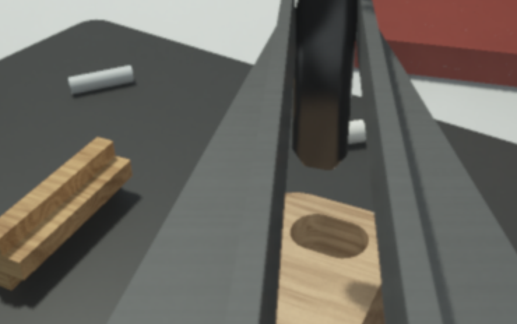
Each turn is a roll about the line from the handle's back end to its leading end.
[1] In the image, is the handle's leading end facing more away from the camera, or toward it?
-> away
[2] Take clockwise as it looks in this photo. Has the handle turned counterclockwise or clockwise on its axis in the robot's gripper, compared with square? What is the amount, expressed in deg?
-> clockwise, 12.5°
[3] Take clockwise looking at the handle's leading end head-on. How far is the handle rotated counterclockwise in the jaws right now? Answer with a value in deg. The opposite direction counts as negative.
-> 12.5
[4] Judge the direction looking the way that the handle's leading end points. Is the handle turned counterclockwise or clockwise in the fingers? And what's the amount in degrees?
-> clockwise, 12.5°
